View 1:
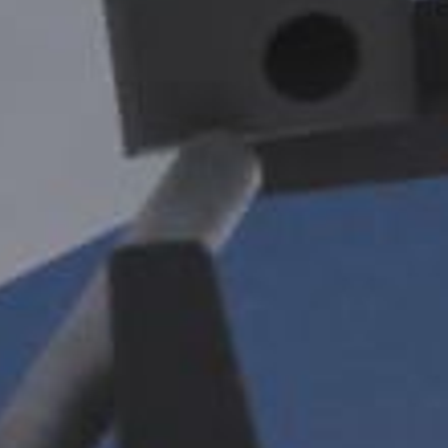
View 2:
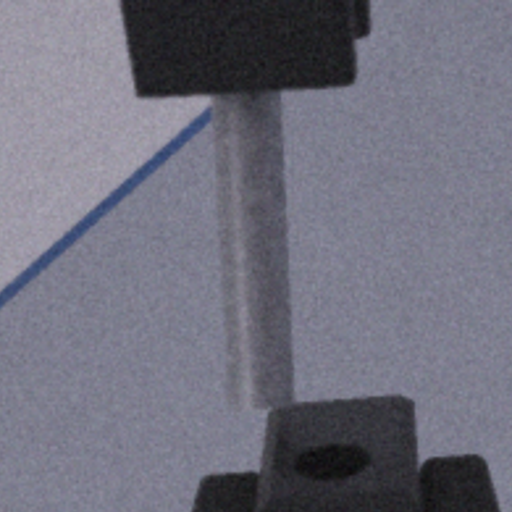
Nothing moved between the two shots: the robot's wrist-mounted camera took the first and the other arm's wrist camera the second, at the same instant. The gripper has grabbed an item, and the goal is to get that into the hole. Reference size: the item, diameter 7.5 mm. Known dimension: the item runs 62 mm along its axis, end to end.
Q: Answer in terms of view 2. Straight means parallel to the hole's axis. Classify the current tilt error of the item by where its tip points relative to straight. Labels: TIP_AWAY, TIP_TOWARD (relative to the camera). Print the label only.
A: TIP_TOWARD
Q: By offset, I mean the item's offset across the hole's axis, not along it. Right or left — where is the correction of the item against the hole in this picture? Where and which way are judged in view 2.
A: Right
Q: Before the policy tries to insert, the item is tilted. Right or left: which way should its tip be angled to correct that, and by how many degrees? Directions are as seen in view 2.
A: Right, 5 degrees
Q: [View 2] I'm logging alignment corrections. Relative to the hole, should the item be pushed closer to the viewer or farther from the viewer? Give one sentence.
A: It should be pushed closer to the viewer.
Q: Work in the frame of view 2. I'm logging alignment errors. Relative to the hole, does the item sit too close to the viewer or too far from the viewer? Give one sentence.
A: It sits too far from the viewer.
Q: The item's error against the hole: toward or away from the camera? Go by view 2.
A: Away
